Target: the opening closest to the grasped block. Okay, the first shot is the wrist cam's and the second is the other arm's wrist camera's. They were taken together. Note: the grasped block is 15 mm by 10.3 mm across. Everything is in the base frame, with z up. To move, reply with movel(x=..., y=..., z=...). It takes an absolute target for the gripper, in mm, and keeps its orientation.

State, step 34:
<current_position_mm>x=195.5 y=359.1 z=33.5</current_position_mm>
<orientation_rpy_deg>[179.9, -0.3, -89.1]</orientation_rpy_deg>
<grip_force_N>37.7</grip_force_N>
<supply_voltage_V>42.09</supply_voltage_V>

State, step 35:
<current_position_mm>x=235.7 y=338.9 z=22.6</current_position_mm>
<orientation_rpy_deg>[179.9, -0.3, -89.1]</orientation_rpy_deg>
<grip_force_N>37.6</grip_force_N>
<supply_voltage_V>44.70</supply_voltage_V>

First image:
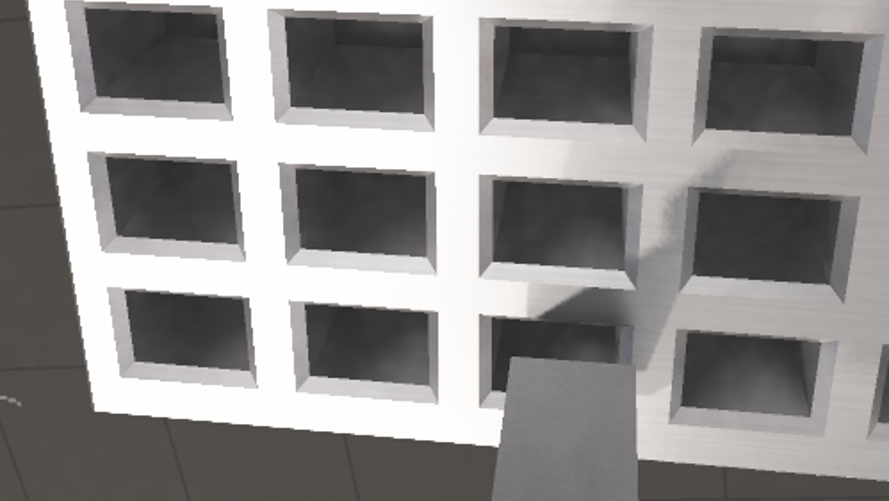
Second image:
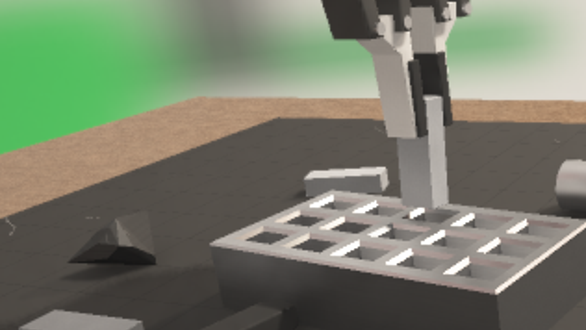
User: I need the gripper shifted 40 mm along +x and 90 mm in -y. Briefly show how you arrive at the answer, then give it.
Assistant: Now at x=235.7 y=338.9 z=22.6
Move by x=40.0 y=-90.0 z=0.0
x: 235.7 + 40.0 = 275.7
y: 338.9 - 90.0 = 248.9
z: 22.6 + 0.0 = 22.6
Final answer: movel(x=275.7, y=248.9, z=22.6)
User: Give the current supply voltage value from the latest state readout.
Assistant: 44.70 V
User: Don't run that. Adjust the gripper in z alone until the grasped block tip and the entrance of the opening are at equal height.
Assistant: movel(x=235.7, y=338.9, z=18.7)
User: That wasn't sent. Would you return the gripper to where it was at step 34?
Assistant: movel(x=195.5, y=359.1, z=33.5)
